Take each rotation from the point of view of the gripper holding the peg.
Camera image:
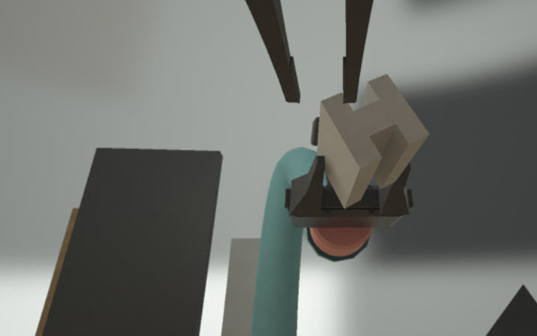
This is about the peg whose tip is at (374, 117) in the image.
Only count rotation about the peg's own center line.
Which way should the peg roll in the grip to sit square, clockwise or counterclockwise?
counterclockwise
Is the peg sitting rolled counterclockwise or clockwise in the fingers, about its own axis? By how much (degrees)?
clockwise, 27°
